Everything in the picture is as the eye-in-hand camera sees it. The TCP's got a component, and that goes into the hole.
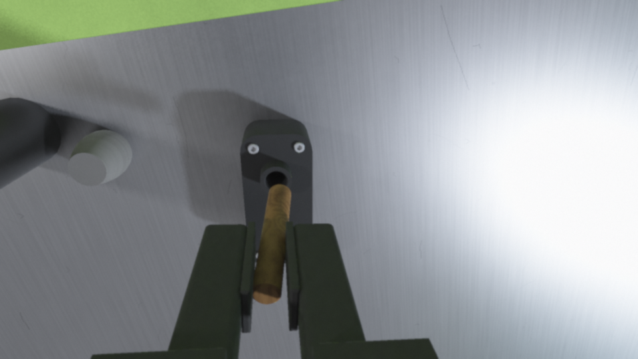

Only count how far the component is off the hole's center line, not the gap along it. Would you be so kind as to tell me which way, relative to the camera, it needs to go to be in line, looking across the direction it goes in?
Away from the camera
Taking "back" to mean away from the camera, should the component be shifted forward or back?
back
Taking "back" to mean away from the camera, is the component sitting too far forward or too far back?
too far forward
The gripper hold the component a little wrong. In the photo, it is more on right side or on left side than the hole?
Right side
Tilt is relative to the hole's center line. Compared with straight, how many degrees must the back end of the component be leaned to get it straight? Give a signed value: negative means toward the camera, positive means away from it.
-9°
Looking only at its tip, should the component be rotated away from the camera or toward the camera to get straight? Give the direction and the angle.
Away from the camera, 9°
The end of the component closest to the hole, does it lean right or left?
It leans right.
